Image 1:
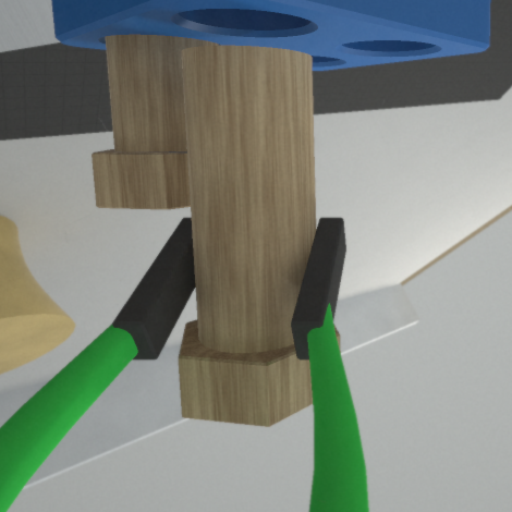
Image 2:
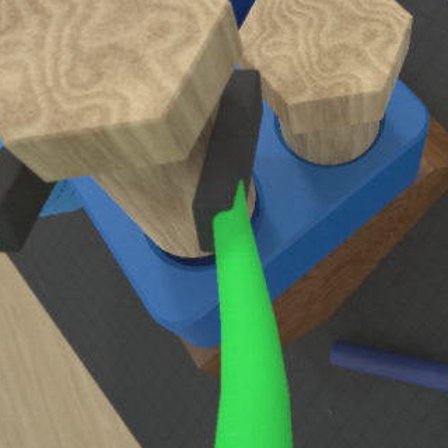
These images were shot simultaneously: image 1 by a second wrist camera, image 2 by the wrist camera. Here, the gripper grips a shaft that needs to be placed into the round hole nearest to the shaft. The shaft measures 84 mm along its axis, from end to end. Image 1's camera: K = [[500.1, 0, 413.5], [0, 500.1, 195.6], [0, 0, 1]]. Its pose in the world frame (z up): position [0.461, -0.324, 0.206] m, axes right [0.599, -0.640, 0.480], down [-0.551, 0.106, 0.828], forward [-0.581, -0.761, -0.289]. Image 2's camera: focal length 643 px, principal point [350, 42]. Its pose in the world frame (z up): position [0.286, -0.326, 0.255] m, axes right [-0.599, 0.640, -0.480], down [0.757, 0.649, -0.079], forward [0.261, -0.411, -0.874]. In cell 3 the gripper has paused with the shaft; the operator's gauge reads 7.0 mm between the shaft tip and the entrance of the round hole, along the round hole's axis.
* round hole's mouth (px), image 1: [247, 25]
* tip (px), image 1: [248, 55]
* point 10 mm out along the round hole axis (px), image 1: [249, 67]
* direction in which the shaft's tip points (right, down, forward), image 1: [0.00, -0.99, -0.13]
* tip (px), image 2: [198, 199]
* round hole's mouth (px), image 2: [203, 208]
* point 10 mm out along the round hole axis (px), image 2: [196, 196]
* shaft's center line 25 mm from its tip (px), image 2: [177, 164]
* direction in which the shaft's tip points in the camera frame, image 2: [0.00, 0.53, 0.85]
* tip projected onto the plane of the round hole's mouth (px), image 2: [204, 208]
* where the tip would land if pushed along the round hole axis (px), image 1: [247, 25]
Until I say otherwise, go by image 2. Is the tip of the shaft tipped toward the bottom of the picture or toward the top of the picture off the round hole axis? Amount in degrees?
0 deg
